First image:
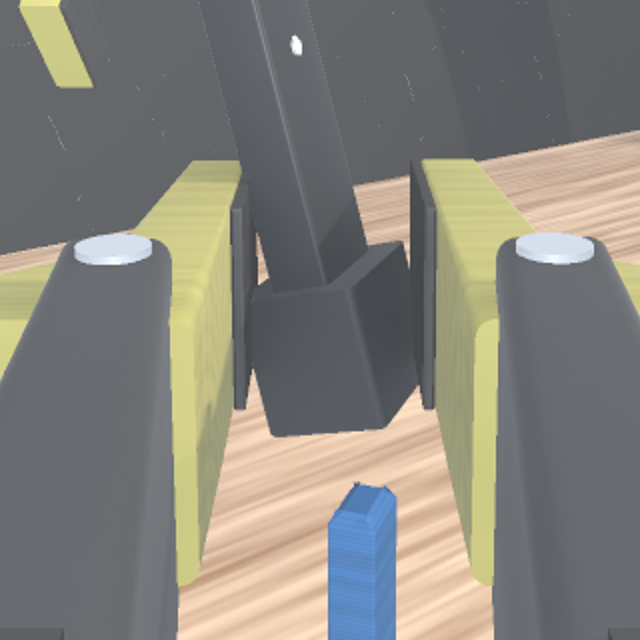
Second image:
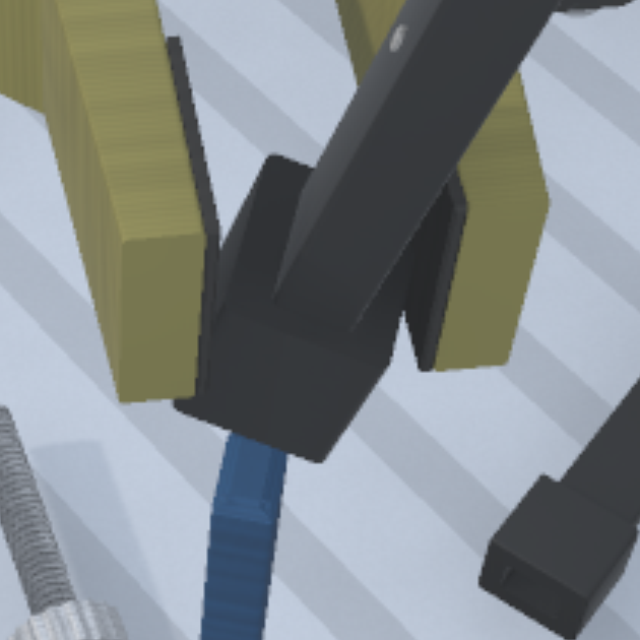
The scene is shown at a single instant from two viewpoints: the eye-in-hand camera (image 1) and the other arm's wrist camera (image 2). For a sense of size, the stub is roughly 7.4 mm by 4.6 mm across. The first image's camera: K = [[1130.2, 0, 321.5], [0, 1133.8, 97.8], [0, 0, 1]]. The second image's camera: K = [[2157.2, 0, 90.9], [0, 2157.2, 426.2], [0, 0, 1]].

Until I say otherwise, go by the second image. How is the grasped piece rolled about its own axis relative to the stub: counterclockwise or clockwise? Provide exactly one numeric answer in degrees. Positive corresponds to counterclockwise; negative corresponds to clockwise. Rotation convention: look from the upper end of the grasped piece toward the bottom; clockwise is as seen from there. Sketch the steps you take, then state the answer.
Across its bottom, its midline runs from (191, 331) to (342, 389)
Matched to the stub, that would run from (190, 334) to (343, 386)
So it's rolled about 2° clockwise
Answer: -2
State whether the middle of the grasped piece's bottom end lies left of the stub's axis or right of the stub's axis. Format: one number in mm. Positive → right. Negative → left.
0.2
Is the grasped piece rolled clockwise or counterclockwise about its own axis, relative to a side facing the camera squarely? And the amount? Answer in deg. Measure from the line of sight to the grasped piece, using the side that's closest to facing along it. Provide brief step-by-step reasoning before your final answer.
Across its bottom, its midline runs from (191, 331) to (342, 389)
Square to the camera, that would run from (196, 319) to (337, 401)
So it's rolled about 12° counterclockwise
Answer: 12° counterclockwise
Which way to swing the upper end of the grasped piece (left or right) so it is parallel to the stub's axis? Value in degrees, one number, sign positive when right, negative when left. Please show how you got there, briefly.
Bottom at (267, 360)
30 mm back along its center line: (429, 83)
If it were straight, that would be at (302, 50)
The difference has a component of 130.4 px right
At about 17.29 px/mm, that's 130.4 / 17.29 = 7.5 mm
Its upper end leans asin(7.5 / 30) = 14° that way, so its bottom points left
Answer: -14
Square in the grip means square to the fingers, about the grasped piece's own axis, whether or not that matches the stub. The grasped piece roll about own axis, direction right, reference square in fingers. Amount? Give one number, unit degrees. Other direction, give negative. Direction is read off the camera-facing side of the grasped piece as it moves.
-23
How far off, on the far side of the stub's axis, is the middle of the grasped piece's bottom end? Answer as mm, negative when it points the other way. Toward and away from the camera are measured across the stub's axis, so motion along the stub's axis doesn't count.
2.0
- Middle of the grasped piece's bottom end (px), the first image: (355, 401)
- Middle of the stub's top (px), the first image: (362, 498)
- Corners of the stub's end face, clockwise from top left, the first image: (355, 479), (391, 485), (371, 519), (333, 512)
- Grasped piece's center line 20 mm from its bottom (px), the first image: (301, 188)
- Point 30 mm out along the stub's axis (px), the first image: (362, 186)
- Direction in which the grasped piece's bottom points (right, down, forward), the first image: [0.24, 0.97, 0.08]
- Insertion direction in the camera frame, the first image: [0.01, 0.99, 0.17]
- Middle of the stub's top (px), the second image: (251, 469)
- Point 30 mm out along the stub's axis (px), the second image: (282, 196)
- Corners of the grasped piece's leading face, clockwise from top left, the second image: (213, 257), (360, 313), (323, 469), (167, 410)
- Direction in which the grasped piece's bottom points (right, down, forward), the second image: [-0.25, 0.51, 0.82]
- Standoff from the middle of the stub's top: 10.6 mm
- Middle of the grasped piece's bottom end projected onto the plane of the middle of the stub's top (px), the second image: (257, 447)
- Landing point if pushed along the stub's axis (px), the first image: (355, 509)
